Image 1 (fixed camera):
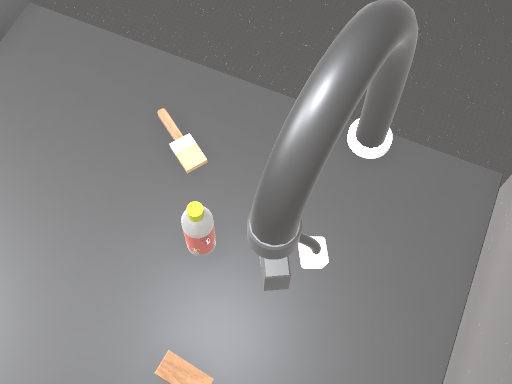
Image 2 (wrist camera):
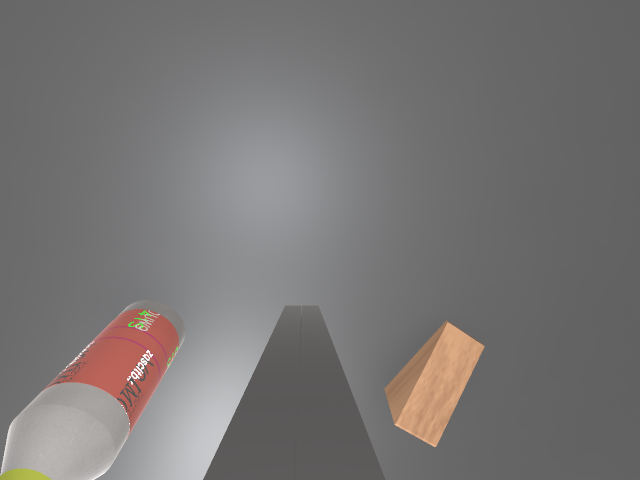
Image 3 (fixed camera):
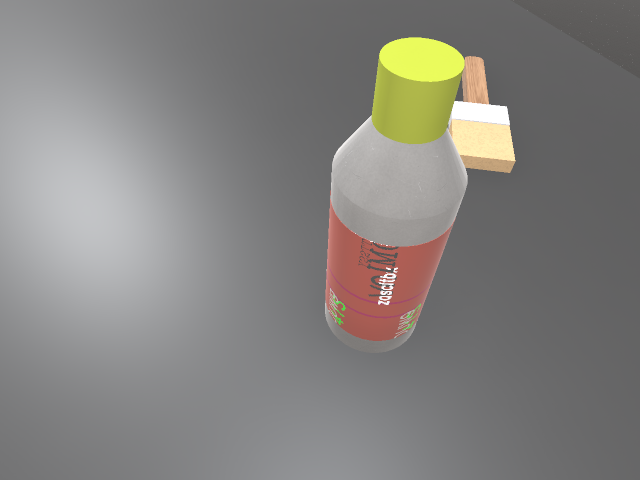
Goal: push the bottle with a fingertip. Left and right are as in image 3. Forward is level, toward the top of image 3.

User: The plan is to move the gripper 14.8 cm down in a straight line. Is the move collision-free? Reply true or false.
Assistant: true
